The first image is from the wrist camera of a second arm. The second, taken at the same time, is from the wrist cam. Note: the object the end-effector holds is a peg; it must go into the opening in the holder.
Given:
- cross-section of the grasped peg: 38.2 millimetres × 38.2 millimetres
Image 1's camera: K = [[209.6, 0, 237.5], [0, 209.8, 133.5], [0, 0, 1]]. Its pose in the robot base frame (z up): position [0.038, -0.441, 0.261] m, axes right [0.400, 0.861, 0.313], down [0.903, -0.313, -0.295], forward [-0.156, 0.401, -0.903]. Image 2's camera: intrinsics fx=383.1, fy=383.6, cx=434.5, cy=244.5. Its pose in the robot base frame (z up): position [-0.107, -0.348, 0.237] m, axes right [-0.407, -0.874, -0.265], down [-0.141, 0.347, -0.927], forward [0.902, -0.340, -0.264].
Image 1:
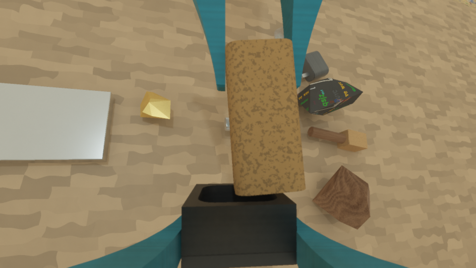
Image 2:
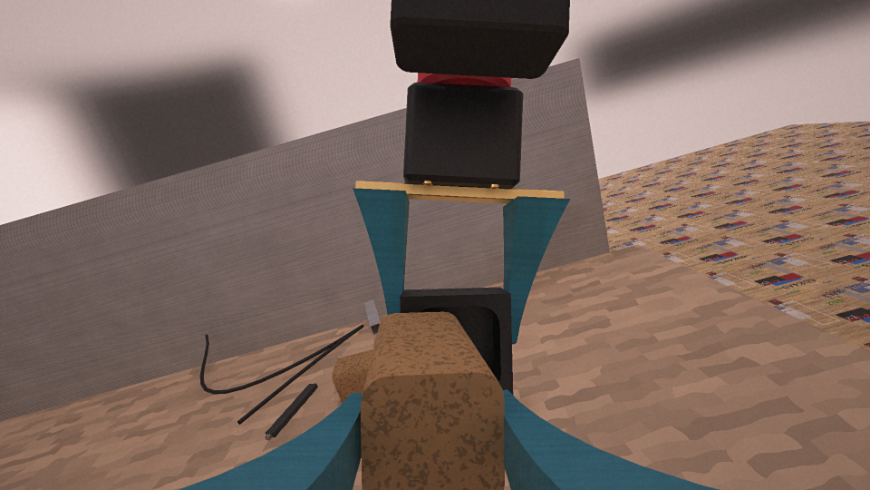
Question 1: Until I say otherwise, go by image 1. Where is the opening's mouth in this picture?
[236, 192]
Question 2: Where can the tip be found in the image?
[266, 186]
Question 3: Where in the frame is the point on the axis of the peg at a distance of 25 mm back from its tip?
[262, 144]
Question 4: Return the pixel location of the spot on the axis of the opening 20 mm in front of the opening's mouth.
[236, 158]
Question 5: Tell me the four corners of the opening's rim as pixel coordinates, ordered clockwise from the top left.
[203, 185], [264, 184], [281, 201], [195, 203]
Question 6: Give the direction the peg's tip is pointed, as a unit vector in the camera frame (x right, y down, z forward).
[0.07, 1.00, -0.06]
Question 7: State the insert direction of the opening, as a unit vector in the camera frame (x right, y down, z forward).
[0.00, 1.00, -0.04]
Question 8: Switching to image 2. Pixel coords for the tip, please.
[419, 352]
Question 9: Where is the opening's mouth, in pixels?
[456, 350]
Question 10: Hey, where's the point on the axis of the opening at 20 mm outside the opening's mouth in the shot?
[460, 363]
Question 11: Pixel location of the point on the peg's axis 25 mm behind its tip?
[422, 371]
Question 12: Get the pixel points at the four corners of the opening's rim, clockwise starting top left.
[411, 308], [499, 305], [501, 393], [414, 395]
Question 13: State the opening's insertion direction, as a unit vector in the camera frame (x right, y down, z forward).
[-0.02, 0.00, 1.00]
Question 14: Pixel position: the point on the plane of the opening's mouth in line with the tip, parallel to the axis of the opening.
[419, 350]
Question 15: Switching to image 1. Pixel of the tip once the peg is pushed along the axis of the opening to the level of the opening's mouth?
[266, 191]
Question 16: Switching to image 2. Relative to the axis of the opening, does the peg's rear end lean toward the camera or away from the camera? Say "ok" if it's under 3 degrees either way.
ok
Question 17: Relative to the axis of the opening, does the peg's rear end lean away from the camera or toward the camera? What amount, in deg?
2 degrees away
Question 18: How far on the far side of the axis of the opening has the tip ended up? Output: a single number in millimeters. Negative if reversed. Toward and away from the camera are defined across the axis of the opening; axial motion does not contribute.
-2
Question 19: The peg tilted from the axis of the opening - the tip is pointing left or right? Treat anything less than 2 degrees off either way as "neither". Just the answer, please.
Left
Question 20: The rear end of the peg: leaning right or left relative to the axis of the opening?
Right
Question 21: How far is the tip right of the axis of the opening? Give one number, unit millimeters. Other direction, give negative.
-18
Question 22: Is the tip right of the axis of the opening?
No
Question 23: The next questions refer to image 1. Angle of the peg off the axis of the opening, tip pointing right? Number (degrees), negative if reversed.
4
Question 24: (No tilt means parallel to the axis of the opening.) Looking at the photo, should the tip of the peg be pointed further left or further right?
It should be pointed further left.
